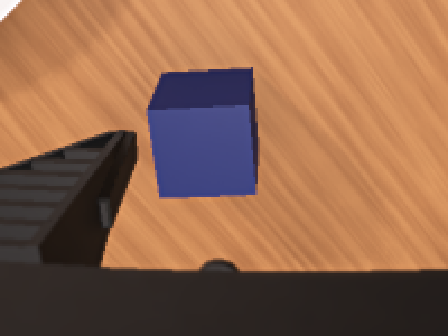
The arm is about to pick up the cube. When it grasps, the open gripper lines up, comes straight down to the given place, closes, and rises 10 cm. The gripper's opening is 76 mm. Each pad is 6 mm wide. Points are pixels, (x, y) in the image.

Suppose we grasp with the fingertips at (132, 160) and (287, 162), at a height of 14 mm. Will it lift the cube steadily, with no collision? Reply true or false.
true
